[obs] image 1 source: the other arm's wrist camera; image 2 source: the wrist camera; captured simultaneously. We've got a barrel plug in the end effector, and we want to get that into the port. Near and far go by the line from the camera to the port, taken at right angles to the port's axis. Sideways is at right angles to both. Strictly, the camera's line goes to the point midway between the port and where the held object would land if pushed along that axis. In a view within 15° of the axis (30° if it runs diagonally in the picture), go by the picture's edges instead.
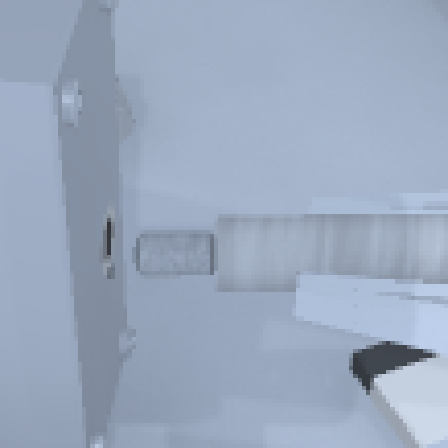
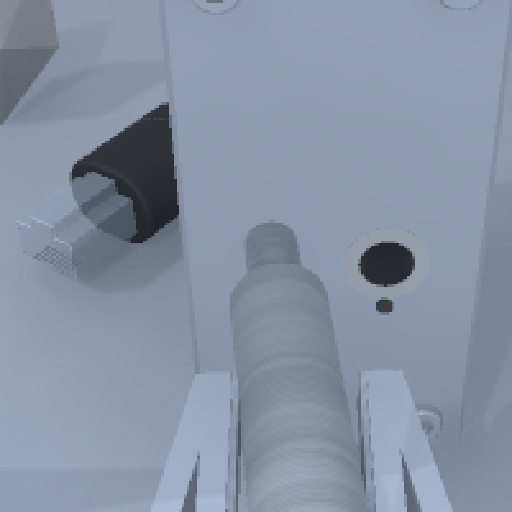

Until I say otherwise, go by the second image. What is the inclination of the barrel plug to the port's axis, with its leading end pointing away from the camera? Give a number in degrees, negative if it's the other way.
3
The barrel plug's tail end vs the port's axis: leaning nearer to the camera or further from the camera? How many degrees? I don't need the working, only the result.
Nearer, 3 deg
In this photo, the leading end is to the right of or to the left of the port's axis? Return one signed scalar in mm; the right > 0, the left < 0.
-12
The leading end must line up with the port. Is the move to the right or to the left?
Right
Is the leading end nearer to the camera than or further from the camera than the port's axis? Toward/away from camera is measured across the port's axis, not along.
Nearer
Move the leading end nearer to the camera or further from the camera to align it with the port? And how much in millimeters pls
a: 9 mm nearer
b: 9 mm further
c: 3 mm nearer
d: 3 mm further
b
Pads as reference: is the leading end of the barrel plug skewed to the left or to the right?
Left
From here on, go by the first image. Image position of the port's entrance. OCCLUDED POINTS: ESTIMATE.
x=108, y=239
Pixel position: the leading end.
x=136, y=254
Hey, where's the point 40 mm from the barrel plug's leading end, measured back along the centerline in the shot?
x=437, y=252
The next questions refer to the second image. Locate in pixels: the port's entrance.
x=386, y=264
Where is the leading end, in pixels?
x=270, y=240
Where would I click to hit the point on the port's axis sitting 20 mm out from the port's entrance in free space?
x=398, y=387
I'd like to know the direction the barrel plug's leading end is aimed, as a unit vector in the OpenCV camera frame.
[-0.10, -0.68, 0.73]
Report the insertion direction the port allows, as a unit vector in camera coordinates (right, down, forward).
[-0.01, -0.72, 0.69]
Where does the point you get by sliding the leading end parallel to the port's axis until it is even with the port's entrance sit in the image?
x=270, y=201
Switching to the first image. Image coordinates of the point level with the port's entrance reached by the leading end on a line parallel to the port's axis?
x=87, y=249
